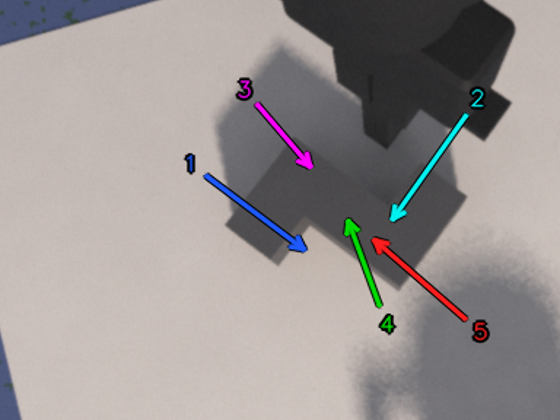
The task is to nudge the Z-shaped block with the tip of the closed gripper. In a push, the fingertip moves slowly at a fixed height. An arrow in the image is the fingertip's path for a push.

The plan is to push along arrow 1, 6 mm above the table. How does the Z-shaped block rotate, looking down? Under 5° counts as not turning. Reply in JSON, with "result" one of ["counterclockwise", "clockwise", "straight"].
{"result": "counterclockwise"}
